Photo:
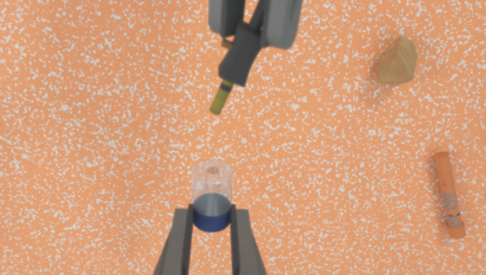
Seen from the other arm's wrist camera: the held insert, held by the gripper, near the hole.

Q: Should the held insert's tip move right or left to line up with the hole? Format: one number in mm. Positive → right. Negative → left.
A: 0.0

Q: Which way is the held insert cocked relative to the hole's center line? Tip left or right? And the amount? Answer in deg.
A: 21.3° left

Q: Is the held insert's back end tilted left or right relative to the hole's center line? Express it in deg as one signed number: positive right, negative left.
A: 21.3
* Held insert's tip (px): (214, 112)
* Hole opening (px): (212, 170)
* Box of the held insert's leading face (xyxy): [208, 108, 219, 115]
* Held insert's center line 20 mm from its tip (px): (239, 58)
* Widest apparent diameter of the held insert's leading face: 12 px
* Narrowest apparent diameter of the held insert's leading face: 5 px
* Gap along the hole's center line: 22.2 mm
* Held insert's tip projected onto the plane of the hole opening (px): (213, 167)
